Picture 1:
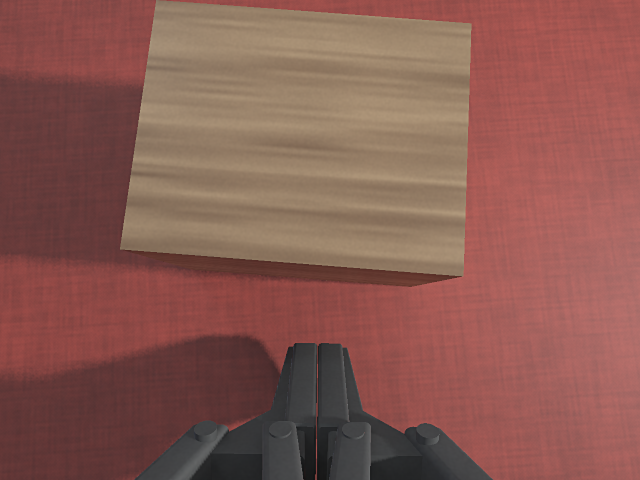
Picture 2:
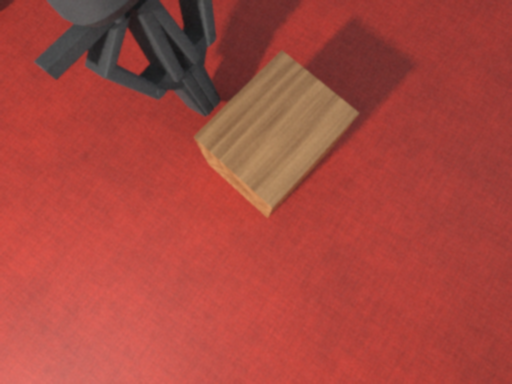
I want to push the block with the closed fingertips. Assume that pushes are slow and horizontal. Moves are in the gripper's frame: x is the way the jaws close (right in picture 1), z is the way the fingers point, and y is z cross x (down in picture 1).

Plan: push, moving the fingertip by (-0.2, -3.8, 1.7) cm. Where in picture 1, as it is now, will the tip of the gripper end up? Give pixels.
(311, 236)

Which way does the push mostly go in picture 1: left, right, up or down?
up

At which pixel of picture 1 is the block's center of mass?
(306, 168)

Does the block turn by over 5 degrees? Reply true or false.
false

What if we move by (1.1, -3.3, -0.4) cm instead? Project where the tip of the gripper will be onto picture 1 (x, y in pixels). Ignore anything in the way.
(358, 279)
